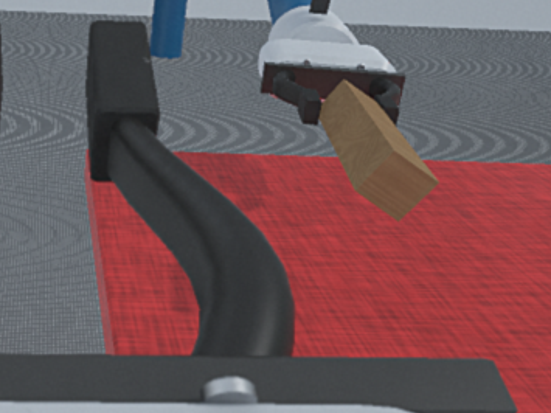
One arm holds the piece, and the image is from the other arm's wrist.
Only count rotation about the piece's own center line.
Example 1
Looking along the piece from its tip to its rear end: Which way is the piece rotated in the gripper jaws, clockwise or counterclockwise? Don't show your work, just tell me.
clockwise
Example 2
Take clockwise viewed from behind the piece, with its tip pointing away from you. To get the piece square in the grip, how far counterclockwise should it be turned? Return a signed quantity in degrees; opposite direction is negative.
-31
